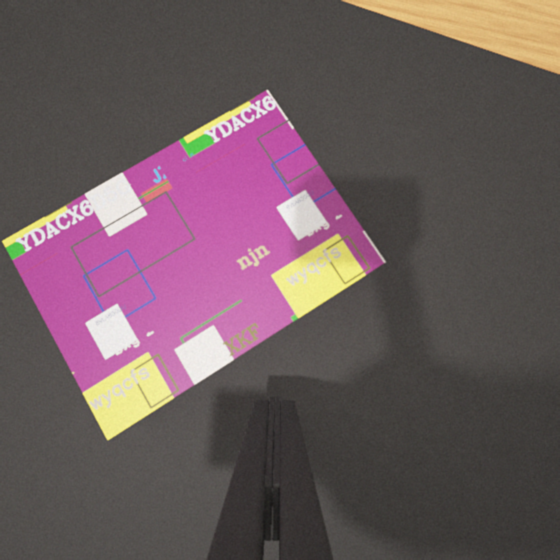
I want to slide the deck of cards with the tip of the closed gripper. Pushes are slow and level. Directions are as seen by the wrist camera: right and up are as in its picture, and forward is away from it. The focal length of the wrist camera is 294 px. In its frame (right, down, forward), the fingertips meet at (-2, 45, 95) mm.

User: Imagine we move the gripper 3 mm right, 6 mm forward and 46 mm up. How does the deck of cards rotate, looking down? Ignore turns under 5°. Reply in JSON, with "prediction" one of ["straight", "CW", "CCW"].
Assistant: {"prediction": "CCW"}
